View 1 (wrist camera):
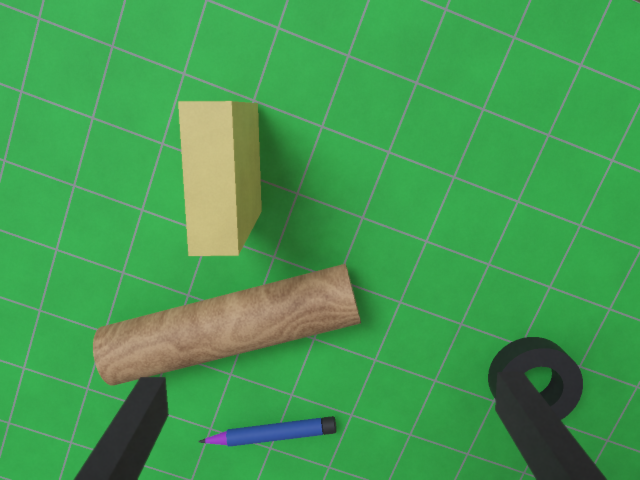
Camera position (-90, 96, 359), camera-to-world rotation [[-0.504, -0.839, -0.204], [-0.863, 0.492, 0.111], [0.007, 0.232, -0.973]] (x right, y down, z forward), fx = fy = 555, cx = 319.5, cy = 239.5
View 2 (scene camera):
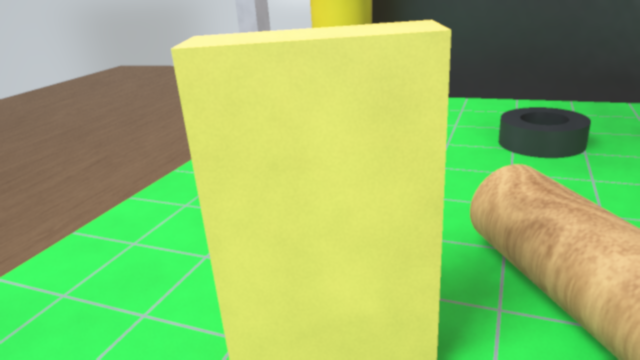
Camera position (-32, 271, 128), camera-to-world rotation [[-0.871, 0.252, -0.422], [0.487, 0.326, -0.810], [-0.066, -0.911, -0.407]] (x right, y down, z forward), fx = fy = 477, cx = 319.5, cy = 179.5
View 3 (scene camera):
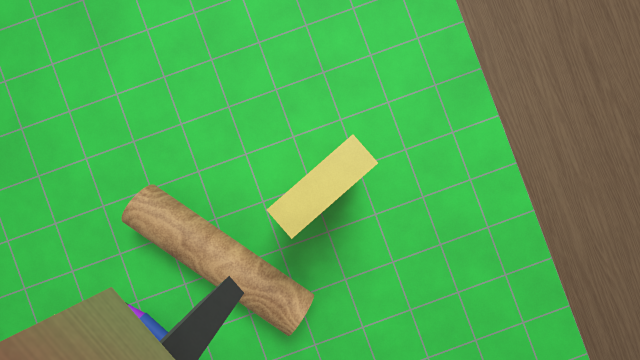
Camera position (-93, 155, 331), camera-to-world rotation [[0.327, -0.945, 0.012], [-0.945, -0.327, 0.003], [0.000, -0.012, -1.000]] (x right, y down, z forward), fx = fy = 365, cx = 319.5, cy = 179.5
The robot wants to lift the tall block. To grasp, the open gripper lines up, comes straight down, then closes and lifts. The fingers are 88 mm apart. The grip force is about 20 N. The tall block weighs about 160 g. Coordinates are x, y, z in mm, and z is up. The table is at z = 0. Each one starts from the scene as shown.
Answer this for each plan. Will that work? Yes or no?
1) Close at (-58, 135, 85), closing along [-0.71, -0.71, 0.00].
No
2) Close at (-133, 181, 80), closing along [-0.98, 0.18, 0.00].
No
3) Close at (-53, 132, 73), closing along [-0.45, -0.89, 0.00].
No
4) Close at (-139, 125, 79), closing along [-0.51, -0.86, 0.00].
No
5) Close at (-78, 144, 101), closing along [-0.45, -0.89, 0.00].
Yes
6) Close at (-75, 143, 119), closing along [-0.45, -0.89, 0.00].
No
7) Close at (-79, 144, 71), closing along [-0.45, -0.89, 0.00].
Yes
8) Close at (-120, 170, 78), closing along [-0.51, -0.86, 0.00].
Yes
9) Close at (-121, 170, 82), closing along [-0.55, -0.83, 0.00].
Yes
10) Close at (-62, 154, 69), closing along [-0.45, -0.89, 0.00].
Yes
